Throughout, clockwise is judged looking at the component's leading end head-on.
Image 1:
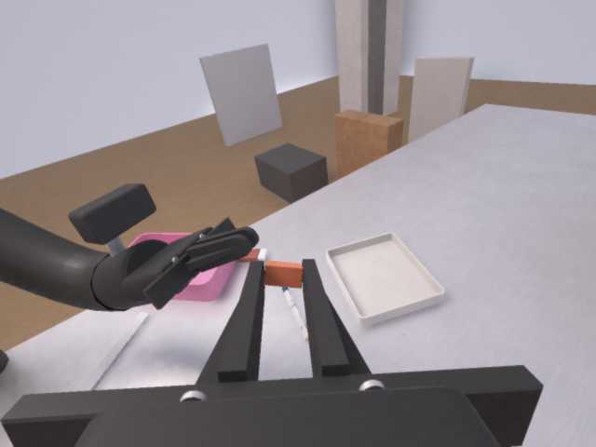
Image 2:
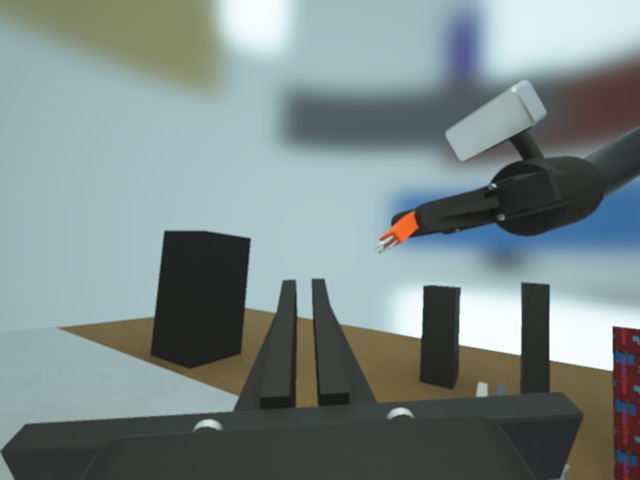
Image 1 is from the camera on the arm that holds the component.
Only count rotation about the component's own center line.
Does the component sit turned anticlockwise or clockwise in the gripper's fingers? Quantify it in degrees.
Anticlockwise, 7 degrees
